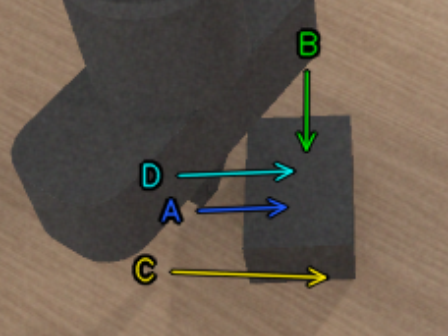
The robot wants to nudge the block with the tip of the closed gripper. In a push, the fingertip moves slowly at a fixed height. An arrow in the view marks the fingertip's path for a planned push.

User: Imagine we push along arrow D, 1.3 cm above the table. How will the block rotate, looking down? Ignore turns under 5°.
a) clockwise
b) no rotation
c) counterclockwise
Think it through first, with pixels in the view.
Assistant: The push goes from [178, 175] to [291, 171].
In the view, it goes mostly right.
The center of mass is at [301, 197].
The push's line passes above the center of mass.
Pushing right, above the center of mass, turns it clockwise.
Answer: a
